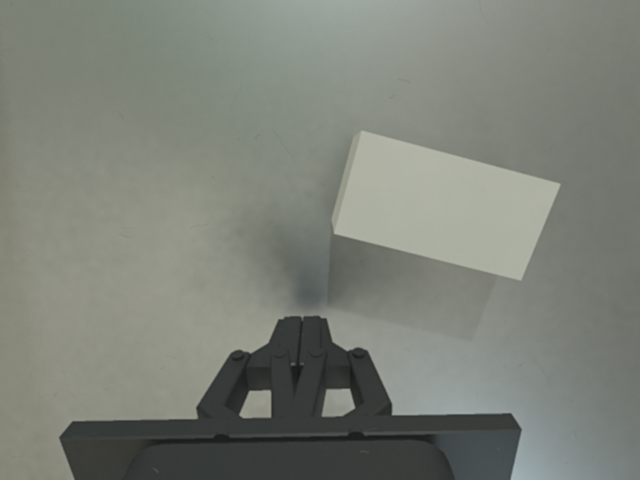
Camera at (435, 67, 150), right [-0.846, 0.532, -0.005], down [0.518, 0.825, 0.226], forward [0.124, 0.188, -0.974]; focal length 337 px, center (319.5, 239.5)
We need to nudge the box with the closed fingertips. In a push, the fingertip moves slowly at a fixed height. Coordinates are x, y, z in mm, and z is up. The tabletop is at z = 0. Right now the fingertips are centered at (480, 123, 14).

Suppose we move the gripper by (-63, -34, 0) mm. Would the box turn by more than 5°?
Yes
